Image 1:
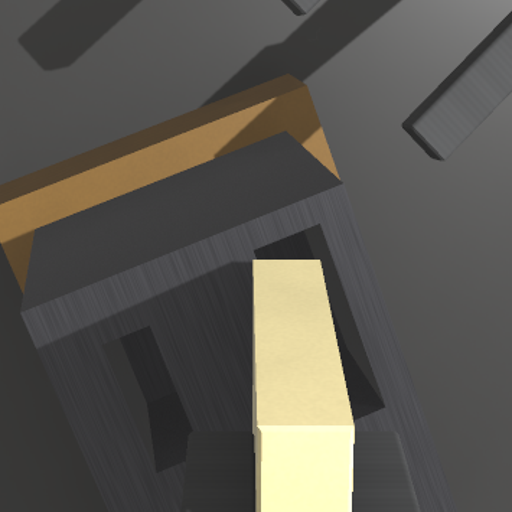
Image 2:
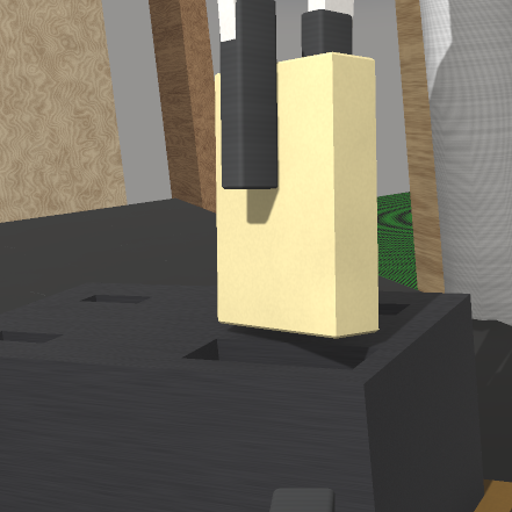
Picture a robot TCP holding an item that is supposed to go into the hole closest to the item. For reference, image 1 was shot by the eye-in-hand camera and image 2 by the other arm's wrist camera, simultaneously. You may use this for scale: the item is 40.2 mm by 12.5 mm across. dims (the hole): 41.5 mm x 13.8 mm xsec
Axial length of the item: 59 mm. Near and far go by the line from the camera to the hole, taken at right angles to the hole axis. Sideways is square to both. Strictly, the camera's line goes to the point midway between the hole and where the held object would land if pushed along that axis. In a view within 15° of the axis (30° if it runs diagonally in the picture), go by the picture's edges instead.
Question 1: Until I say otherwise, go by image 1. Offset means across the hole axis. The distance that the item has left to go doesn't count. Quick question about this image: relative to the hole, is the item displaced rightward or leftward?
It's displaced leftward.
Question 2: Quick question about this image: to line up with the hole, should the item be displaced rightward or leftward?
It should be displaced rightward.
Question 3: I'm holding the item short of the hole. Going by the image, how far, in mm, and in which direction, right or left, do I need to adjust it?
8.5 mm, right
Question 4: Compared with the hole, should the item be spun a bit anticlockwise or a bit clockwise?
anticlockwise
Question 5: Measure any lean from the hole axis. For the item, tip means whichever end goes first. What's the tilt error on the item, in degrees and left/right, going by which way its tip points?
10° right
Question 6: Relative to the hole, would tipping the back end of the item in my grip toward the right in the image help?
Yes
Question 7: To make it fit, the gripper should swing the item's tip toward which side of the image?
Left
